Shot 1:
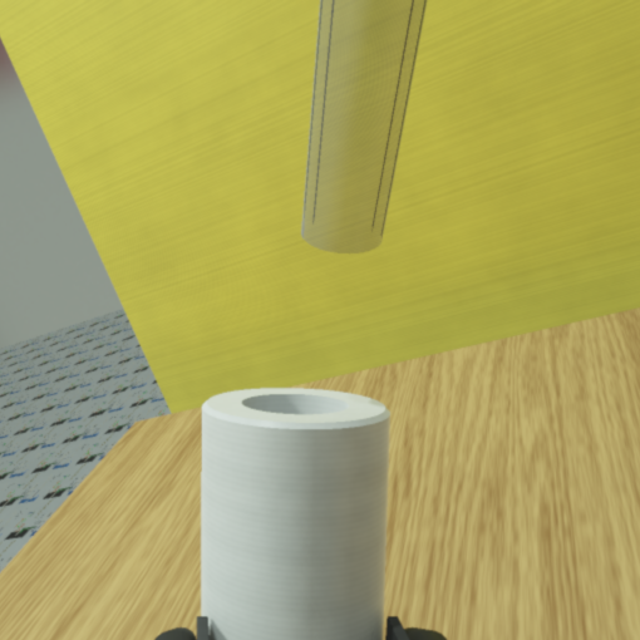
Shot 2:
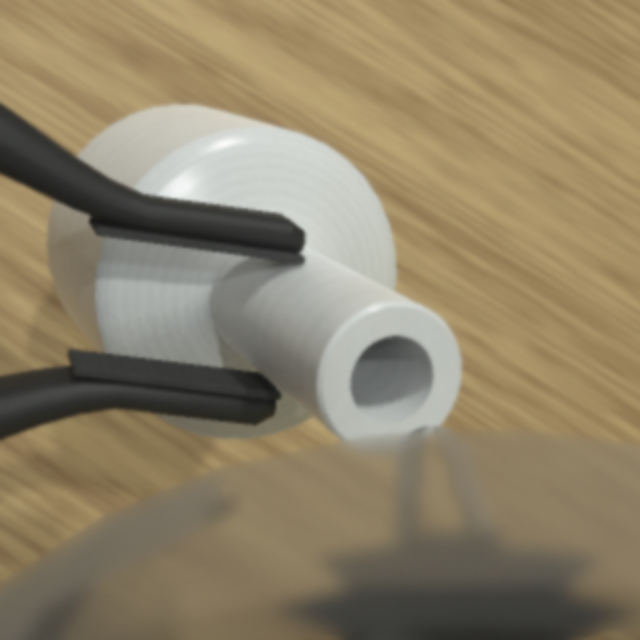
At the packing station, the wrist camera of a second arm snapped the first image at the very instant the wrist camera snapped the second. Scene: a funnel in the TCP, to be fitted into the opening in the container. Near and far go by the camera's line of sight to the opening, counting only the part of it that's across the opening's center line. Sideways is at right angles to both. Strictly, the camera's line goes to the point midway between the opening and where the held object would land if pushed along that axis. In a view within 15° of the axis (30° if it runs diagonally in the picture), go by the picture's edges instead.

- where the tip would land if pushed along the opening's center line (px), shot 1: [337, 410]
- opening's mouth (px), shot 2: [392, 379]
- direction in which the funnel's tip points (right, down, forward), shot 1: [0.00, 0.83, 0.56]
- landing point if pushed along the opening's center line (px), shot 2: [361, 406]
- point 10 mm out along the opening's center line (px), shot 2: [445, 414]
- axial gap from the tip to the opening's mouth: 14 mm
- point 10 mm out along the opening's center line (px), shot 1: [296, 283]
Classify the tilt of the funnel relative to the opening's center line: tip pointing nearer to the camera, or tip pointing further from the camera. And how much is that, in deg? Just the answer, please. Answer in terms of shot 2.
further, 25°
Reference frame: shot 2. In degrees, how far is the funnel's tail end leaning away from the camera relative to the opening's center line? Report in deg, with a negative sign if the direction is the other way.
-25
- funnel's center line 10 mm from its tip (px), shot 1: [358, 106]
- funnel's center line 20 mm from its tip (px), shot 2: [444, 548]
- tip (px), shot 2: [434, 461]
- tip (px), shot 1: [341, 235]
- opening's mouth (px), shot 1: [294, 403]
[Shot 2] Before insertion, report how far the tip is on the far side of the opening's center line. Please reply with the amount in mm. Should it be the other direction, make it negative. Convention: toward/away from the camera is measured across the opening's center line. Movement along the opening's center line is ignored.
-1
